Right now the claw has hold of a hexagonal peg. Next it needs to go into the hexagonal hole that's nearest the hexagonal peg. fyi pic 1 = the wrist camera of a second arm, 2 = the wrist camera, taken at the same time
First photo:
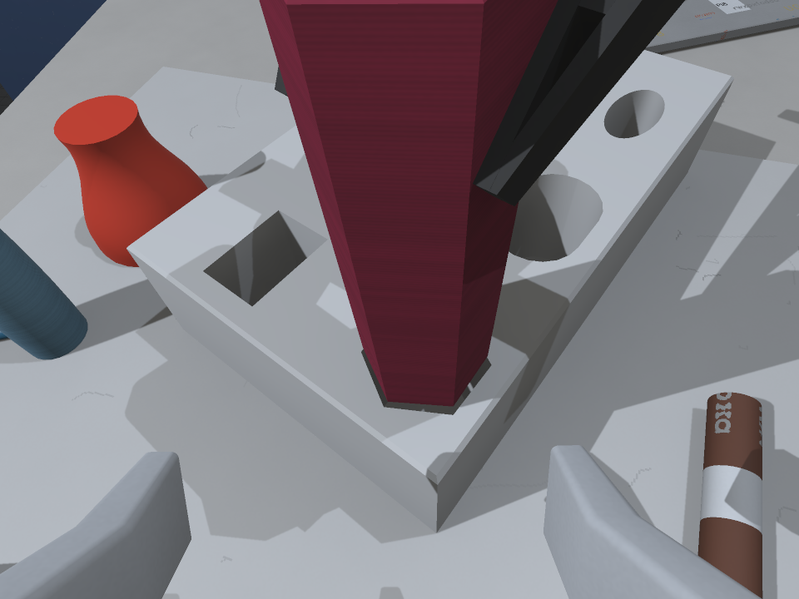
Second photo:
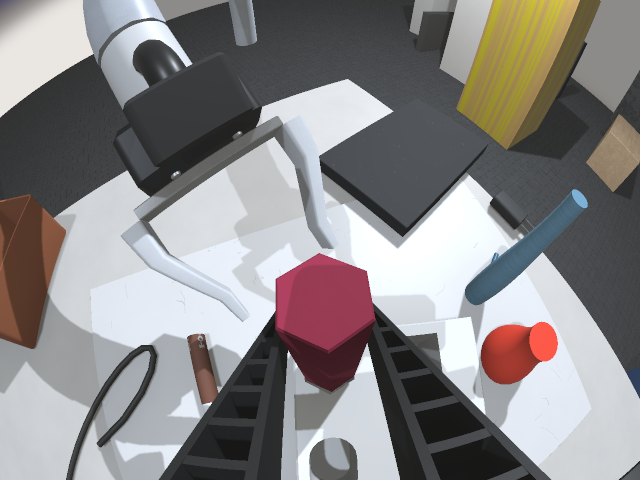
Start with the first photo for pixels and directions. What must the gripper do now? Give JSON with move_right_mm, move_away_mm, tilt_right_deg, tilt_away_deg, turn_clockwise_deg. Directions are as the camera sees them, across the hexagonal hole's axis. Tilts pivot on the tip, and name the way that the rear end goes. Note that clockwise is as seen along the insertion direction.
{"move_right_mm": 0.1, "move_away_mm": 0.1, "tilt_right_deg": 1, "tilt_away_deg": 6, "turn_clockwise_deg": 2}
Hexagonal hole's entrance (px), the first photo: (425, 358)
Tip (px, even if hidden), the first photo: (424, 353)
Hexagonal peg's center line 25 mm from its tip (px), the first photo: (422, 307)
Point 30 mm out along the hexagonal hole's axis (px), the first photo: (423, 291)
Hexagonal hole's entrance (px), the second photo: (329, 366)
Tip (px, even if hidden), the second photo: (329, 366)
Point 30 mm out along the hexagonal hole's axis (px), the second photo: (331, 361)
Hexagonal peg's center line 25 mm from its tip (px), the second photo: (328, 357)
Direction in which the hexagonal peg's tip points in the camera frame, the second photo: [0.05, 0.59, 0.81]
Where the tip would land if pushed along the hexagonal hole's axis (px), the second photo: (329, 366)
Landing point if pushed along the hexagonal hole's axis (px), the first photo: (424, 358)
